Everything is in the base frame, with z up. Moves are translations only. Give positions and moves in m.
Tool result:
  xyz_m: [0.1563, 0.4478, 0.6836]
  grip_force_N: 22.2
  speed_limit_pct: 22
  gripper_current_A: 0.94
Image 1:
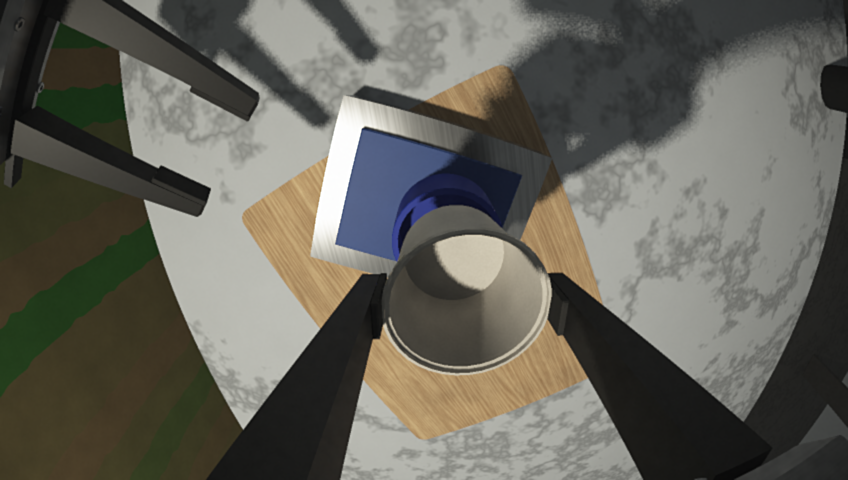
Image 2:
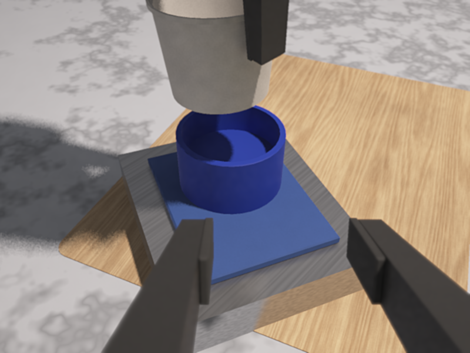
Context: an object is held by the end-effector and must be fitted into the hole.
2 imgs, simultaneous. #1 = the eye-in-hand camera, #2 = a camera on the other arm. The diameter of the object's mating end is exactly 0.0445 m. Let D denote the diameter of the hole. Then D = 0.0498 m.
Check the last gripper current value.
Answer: 0.94 A

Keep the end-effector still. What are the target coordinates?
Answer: [0.1563, 0.4478, 0.6836]

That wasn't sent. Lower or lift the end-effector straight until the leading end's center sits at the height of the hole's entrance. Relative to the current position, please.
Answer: [0.0000, 0.0000, -0.0255]
